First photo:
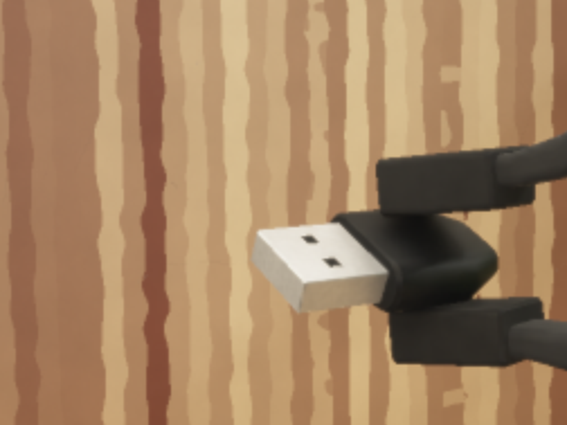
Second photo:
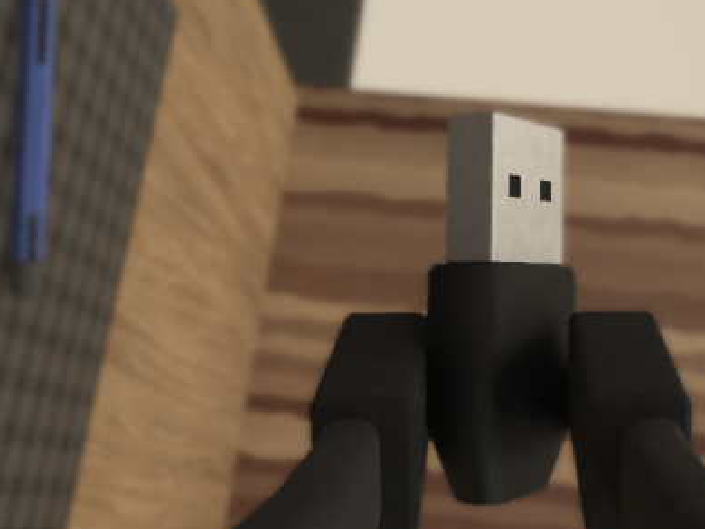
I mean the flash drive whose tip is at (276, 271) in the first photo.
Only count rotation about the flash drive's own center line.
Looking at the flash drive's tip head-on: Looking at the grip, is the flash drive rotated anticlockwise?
No
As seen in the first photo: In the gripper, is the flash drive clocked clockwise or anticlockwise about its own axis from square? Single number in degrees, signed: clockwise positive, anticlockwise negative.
30.7
